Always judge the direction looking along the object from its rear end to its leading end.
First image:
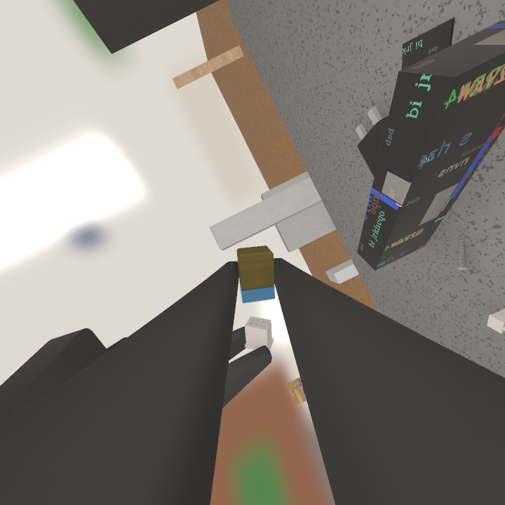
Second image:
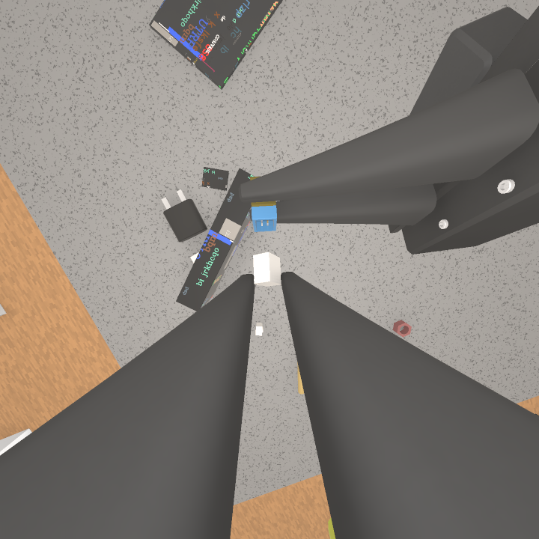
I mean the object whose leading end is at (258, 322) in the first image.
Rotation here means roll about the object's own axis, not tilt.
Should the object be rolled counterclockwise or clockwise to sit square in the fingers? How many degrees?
Clockwise, 28°
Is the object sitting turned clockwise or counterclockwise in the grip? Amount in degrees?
Counterclockwise, 28°
